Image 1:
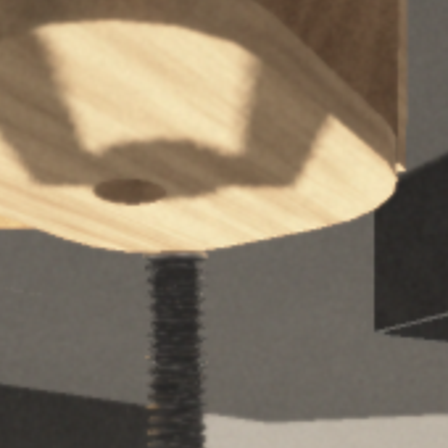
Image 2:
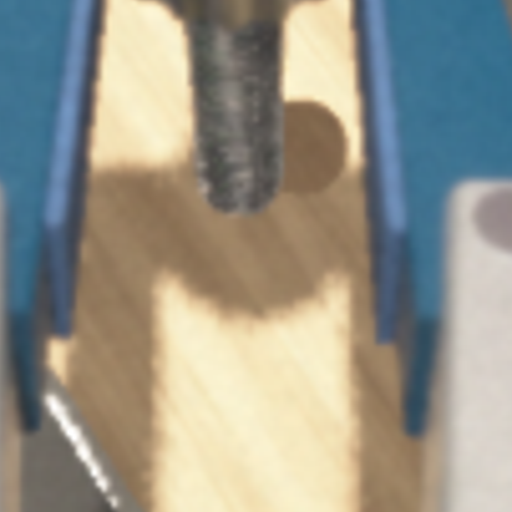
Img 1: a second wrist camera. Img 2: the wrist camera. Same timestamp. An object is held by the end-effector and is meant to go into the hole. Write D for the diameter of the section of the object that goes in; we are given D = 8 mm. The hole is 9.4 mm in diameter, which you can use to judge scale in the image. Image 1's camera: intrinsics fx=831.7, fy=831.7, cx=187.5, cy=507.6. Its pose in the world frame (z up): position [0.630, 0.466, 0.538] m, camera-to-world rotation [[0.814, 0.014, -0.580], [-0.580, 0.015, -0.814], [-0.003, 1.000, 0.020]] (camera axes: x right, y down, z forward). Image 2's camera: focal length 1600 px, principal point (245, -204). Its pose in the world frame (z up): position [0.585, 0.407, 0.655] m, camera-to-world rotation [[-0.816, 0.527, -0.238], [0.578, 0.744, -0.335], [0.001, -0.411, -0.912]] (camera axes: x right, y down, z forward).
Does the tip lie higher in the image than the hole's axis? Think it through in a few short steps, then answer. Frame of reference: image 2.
Tip at (239, 178), hole at (301, 145)
Gap along the axis ≈ 9.1 mm
Pushed straight in, it lands at (239, 196)
Its miss has a component of 50.9 px toward the bottom of the picture
Scale that way ≈ 10.43 px/mm
Offset = 50.9 / 10.43 = 4.9 mm
Final answer: No
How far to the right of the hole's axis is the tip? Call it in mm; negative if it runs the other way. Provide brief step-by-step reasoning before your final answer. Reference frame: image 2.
Tip at (239, 178), hole at (301, 145)
Gap along the axis ≈ 9.1 mm
Pushed straight in, it lands at (239, 196)
Its miss has a component of 61.4 px to the left
Scale that way ≈ 10.35 px/mm
Offset = 61.4 / 10.35 = 5.9 mm
Final answer: -5.9
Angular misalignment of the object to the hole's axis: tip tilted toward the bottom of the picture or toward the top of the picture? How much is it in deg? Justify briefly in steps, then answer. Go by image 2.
Tip at (239, 178)
30 mm back along its center line: (234, 21)
If it were straight, that would be at (238, 99)
The difference has a component of 79.5 px toward the top of the picture
At about 13.11 px/mm, that's 79.5 / 13.11 = 6.1 mm
Its rear end leans asin(6.1 / 30) = 12° that way, so its tip points toward the bottom of the picture
Final answer: Down, 12°
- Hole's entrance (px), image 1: (129, 192)
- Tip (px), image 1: (175, 252)
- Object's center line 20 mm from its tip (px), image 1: (177, 416)
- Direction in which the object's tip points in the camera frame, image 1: [-0.01, -0.98, -0.22]
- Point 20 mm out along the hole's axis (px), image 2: (308, 95)
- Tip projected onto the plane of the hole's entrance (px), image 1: (175, 178)
